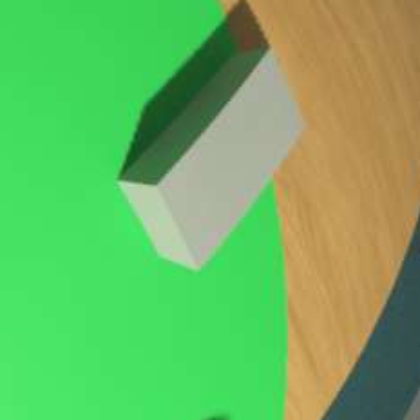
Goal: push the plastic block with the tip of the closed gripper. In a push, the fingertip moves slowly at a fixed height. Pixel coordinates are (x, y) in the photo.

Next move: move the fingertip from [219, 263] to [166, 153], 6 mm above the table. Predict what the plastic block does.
It slides, and turns clockwise by about 40° (seen from above).

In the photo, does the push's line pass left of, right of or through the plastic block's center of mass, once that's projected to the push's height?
Left of it
